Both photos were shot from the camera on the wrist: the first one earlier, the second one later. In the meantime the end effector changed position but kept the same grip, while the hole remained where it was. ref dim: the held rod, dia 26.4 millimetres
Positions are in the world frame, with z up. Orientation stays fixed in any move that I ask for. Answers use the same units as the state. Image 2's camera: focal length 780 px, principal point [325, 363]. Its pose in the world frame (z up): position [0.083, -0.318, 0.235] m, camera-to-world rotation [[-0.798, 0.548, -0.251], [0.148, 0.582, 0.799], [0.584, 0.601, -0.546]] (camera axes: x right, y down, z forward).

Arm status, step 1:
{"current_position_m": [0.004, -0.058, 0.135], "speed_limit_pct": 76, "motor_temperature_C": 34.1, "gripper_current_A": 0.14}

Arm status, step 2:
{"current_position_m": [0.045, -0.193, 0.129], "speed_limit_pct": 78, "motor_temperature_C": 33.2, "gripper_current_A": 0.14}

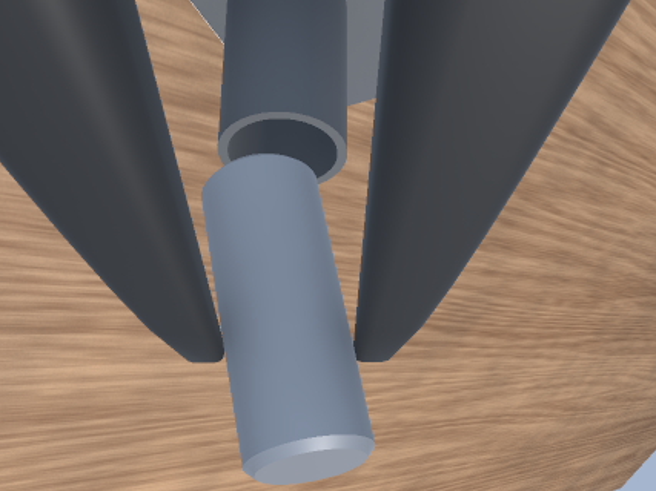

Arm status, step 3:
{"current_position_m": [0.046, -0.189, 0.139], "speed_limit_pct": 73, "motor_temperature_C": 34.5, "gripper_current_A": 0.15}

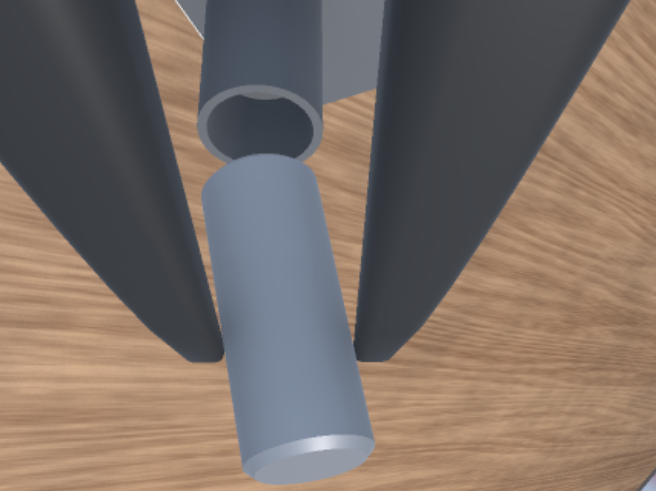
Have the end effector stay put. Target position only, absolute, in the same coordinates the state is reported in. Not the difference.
[0.046, -0.189, 0.139]
